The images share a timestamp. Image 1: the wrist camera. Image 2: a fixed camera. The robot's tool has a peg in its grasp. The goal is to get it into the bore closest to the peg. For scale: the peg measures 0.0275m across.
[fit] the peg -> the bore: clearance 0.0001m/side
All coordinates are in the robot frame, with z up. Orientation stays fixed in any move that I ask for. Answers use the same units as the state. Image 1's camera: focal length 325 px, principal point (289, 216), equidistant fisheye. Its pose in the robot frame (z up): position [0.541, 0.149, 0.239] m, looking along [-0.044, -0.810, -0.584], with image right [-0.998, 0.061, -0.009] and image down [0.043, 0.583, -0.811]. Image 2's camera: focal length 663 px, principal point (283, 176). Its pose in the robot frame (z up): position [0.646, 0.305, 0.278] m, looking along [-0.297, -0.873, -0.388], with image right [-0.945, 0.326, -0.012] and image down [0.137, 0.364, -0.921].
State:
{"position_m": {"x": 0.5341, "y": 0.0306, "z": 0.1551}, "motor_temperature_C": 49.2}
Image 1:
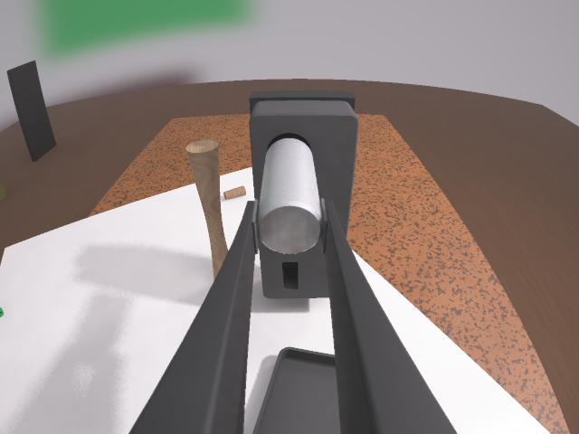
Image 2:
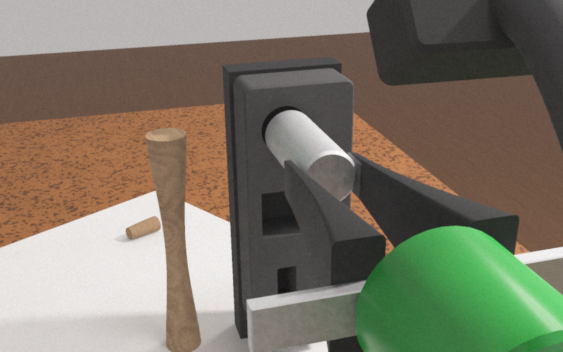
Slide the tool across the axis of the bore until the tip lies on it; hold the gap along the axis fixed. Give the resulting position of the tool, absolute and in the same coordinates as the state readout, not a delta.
{"x": 0.5341, "y": 0.0306, "z": 0.1551}
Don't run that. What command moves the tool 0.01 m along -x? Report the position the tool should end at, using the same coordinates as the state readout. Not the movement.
{"x": 0.5241, "y": 0.0306, "z": 0.1551}
